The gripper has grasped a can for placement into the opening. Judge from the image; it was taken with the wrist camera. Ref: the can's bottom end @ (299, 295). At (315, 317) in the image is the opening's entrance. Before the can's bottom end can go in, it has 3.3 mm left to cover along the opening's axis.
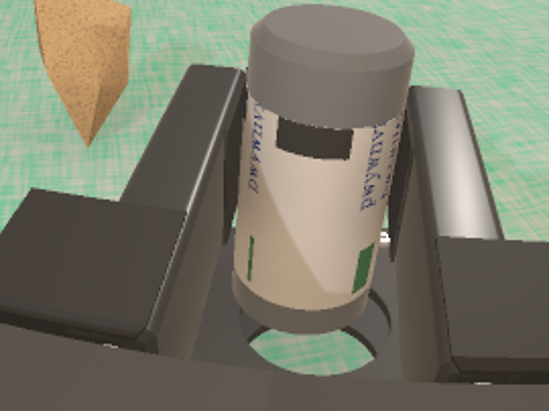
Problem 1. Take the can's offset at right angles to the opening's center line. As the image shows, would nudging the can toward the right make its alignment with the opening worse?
No
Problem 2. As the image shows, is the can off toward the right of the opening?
No
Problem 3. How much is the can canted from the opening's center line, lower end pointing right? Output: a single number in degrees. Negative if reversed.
-1.6
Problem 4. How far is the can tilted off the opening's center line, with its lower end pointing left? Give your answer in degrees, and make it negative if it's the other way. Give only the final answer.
1.6
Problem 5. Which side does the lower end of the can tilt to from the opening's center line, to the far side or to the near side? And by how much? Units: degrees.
near side, 1.9°
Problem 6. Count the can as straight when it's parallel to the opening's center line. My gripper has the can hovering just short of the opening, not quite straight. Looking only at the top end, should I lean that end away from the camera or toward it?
Toward the camera.
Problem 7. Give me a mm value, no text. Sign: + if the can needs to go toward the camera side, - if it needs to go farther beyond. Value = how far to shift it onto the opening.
2.8
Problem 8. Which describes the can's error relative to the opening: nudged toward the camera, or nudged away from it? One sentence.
It's nudged away from the camera.
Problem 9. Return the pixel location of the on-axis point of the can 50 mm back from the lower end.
(329, 65)
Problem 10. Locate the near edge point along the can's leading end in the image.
(294, 334)
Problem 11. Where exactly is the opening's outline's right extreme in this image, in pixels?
(391, 324)
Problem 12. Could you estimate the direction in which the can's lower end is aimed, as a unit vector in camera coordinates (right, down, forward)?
[-0.11, 0.93, 0.36]
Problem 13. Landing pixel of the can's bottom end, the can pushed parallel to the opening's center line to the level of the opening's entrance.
(298, 306)
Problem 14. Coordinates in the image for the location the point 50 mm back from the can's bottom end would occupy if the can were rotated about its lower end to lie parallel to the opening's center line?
(321, 68)
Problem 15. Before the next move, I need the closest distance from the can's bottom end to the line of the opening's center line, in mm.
4.7 mm
